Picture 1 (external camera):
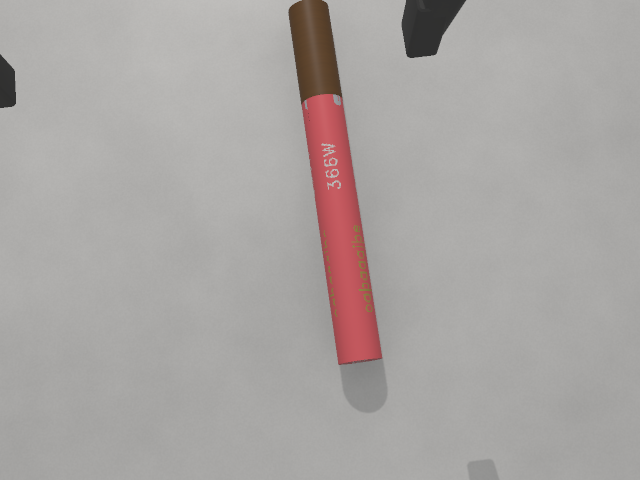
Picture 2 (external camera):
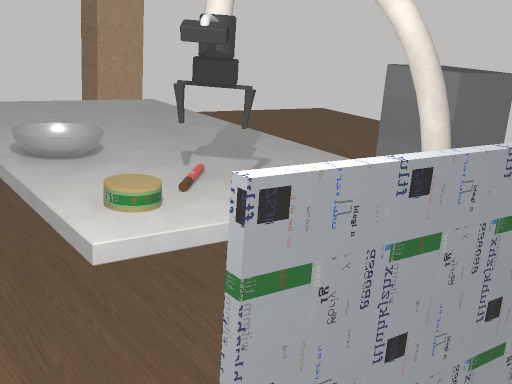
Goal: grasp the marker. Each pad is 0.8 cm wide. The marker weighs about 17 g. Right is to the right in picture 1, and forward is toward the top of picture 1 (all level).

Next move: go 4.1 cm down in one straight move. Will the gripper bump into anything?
No
